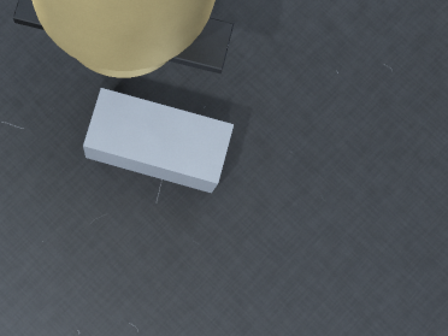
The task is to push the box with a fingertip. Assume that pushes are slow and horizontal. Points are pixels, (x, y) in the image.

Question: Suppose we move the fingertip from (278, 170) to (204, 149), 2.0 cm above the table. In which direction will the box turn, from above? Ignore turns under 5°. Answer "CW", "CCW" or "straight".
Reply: straight
